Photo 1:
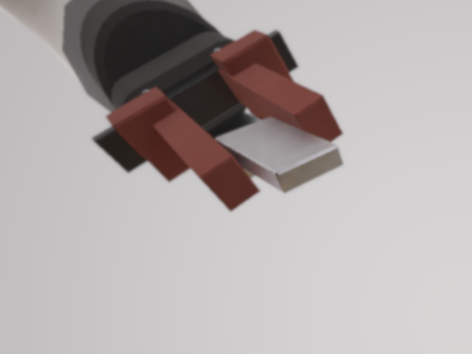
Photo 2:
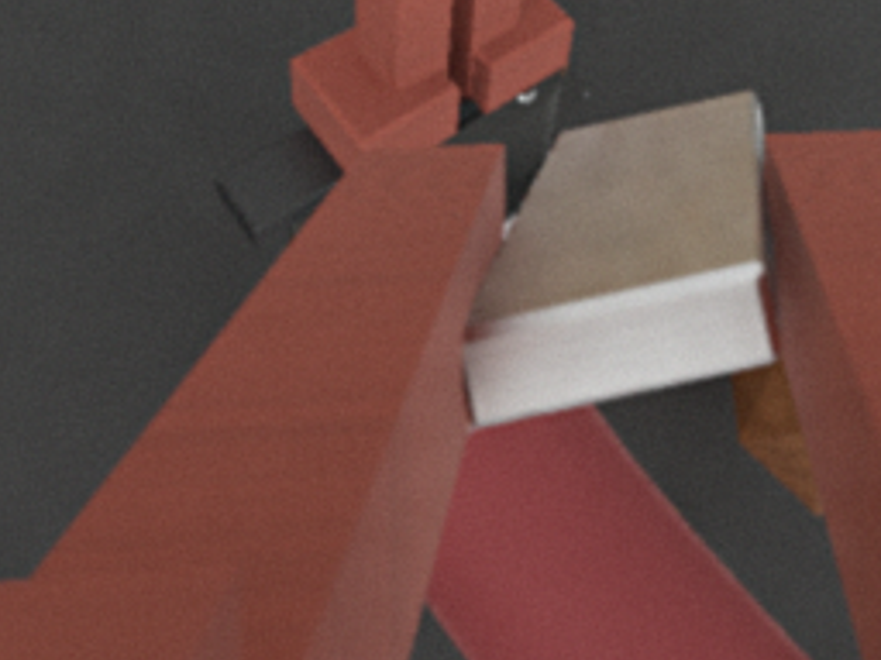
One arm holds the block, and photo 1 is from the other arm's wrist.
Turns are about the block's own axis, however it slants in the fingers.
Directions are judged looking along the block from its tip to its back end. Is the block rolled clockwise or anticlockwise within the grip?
Clockwise
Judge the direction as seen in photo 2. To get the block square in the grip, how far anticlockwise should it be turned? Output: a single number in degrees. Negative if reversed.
-12
